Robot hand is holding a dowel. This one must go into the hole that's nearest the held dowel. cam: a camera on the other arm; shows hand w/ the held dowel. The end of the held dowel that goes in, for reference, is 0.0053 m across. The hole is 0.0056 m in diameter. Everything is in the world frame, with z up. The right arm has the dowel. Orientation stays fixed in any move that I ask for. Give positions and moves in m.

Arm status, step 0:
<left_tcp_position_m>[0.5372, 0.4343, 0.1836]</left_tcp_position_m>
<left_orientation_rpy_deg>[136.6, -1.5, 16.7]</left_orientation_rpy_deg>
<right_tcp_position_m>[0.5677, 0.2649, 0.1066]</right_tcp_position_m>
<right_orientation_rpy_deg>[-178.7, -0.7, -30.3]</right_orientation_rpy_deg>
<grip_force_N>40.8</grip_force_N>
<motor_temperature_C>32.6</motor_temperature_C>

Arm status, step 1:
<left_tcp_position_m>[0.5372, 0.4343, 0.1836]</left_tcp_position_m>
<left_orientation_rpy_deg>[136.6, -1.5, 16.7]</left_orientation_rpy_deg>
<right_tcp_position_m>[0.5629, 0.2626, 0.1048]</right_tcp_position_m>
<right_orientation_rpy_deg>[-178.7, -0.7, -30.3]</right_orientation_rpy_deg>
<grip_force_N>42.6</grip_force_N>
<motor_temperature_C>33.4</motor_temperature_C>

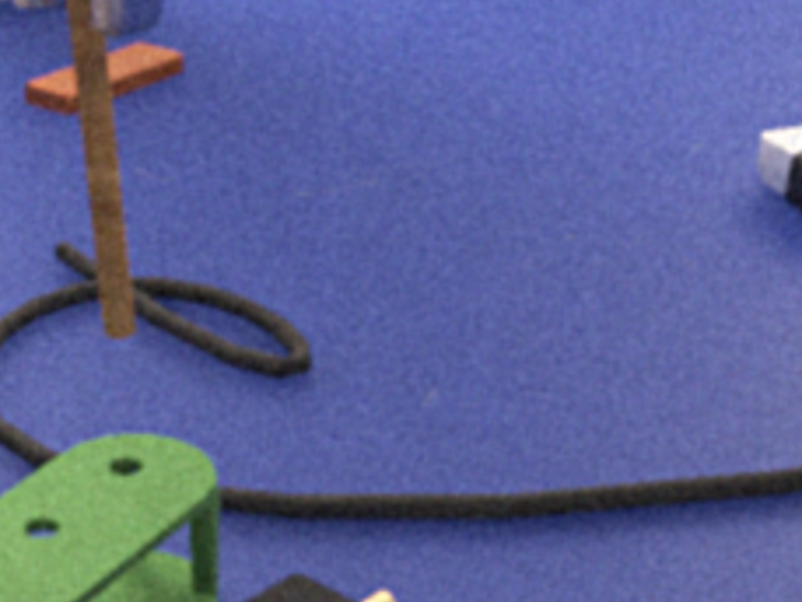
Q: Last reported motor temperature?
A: 33.4 C

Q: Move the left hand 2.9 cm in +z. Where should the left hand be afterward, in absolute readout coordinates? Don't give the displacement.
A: [0.5372, 0.4343, 0.2126]
